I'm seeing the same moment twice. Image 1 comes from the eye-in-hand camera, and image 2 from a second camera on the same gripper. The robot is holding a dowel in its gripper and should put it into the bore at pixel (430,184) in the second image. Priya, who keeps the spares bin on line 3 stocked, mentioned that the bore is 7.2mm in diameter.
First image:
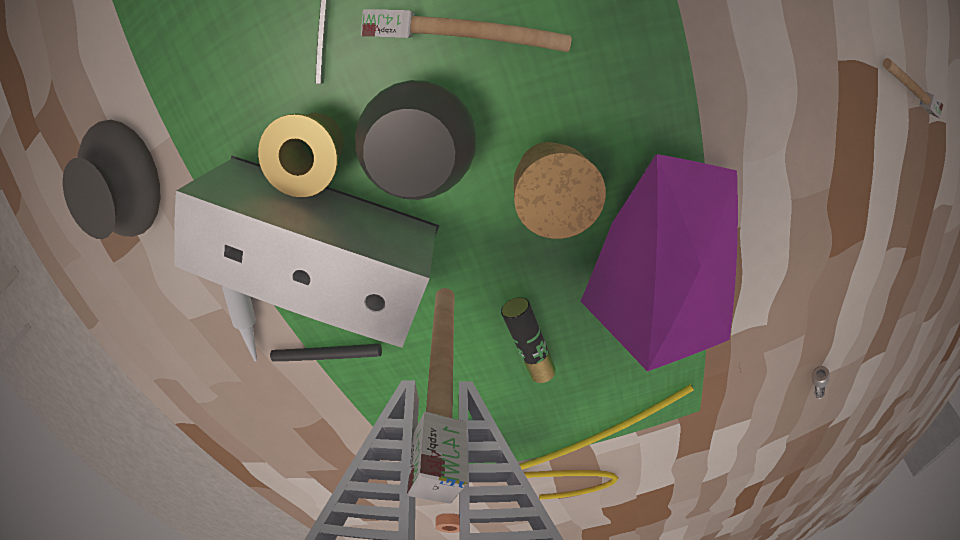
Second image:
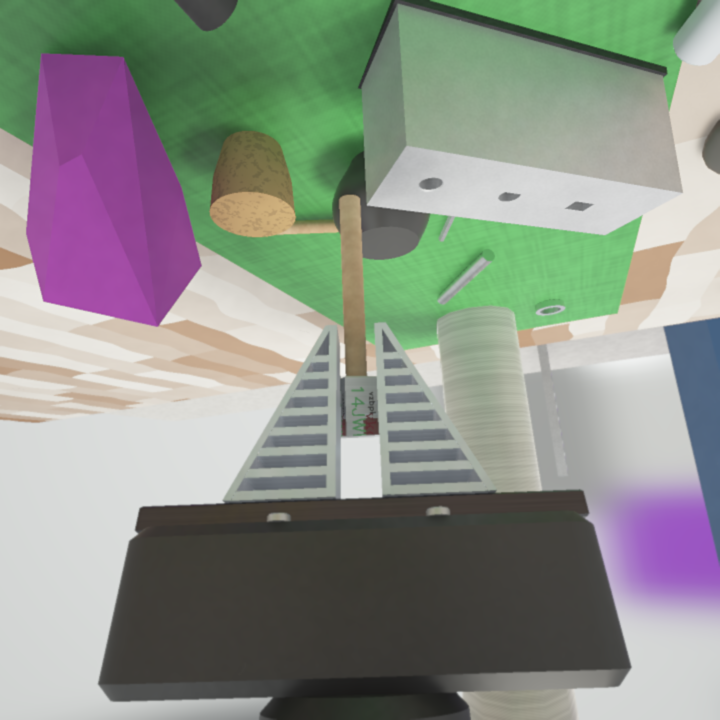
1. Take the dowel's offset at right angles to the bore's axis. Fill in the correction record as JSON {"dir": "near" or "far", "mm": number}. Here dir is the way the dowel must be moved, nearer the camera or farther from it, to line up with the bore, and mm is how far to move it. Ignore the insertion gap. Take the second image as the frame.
{"dir": "near", "mm": 3}
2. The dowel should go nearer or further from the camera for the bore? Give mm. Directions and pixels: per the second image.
Nearer, 3 mm.
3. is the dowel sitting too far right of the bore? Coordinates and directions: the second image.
no
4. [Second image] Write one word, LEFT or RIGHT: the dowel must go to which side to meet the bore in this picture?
RIGHT
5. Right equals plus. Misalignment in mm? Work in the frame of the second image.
-25 mm
